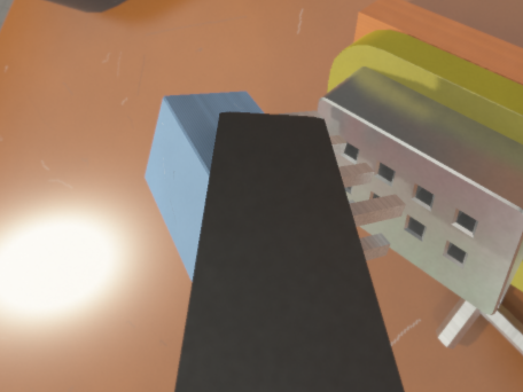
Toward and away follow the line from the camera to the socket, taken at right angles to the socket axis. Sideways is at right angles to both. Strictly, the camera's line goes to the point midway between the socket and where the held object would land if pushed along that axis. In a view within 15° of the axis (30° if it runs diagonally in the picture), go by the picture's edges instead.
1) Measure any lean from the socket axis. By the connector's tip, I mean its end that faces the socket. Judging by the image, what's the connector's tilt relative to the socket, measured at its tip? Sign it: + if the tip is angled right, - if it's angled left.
24°
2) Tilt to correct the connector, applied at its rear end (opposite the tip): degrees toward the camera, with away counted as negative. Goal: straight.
-5°
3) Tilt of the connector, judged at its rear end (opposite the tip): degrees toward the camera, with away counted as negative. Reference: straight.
5°
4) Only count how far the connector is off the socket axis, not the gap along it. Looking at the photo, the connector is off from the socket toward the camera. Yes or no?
Yes
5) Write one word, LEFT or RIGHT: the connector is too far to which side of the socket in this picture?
LEFT
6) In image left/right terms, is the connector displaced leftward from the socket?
Yes
